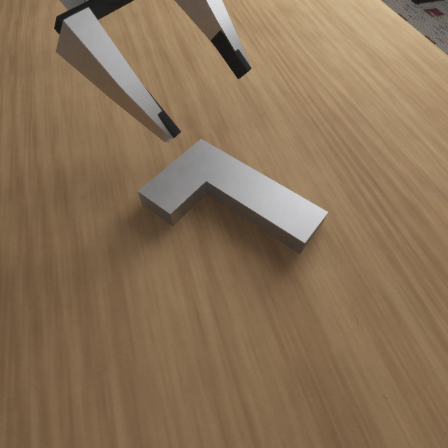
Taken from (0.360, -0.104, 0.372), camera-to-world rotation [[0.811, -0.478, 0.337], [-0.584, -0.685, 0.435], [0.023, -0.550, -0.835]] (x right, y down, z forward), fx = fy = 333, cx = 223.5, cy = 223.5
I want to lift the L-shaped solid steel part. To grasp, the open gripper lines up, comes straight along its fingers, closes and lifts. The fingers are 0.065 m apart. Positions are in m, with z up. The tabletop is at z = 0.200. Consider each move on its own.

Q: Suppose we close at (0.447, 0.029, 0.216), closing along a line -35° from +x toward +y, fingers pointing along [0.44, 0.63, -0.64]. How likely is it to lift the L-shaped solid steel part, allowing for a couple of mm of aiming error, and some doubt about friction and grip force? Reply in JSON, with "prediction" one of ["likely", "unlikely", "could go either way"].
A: {"prediction": "unlikely"}

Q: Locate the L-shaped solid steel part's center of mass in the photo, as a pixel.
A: (228, 192)

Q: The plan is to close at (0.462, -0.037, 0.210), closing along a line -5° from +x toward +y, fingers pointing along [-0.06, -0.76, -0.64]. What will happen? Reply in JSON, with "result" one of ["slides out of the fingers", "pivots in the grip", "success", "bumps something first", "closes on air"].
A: {"result": "pivots in the grip"}
